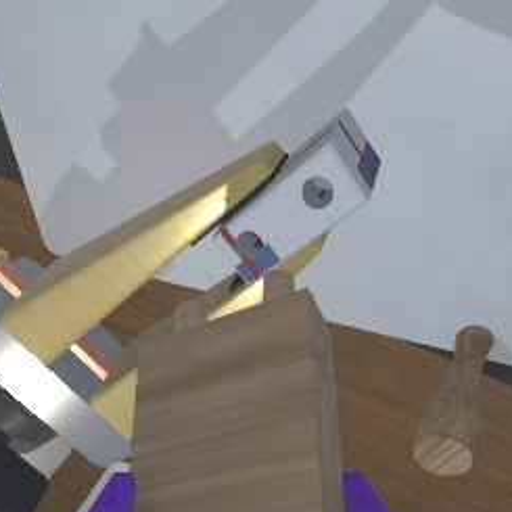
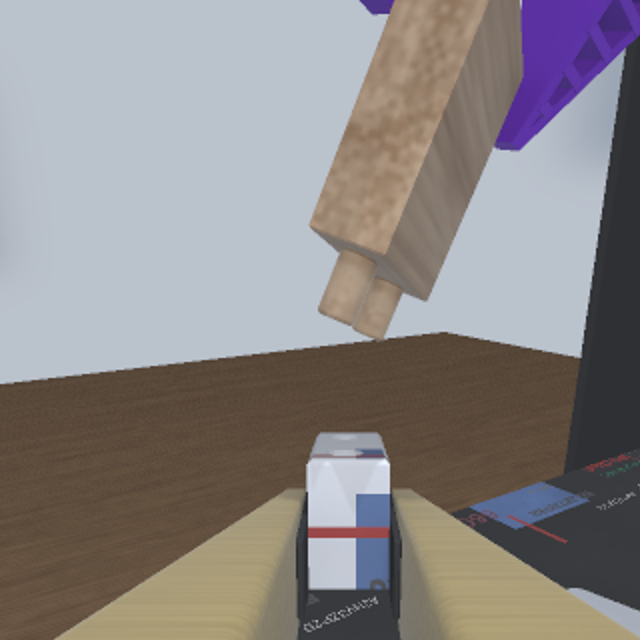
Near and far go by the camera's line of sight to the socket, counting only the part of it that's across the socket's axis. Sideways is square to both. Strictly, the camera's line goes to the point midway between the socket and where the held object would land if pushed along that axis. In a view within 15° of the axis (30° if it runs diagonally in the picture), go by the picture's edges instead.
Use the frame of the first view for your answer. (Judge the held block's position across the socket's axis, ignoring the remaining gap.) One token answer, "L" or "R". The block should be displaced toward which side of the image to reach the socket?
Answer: R
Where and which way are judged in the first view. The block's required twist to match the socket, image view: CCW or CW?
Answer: CCW
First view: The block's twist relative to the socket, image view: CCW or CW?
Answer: CW
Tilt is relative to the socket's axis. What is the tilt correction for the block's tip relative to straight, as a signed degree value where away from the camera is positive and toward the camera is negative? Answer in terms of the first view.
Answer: +9°
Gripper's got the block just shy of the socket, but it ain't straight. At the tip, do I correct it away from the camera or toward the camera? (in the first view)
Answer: Away
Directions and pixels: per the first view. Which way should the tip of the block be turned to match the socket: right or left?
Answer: Right
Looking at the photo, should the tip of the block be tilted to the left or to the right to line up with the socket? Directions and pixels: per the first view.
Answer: To the right.
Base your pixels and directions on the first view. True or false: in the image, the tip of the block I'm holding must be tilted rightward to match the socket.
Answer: True
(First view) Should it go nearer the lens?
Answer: Yes
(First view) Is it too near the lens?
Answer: No
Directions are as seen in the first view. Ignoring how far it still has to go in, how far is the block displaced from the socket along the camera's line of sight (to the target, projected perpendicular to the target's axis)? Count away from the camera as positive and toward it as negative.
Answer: +10 mm
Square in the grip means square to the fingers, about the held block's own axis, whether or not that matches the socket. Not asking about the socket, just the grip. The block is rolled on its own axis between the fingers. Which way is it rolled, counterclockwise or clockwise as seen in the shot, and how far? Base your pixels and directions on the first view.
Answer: Counterclockwise, 26°
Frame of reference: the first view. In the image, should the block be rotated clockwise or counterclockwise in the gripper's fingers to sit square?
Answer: clockwise
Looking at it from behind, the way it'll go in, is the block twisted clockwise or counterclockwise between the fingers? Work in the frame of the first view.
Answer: counterclockwise
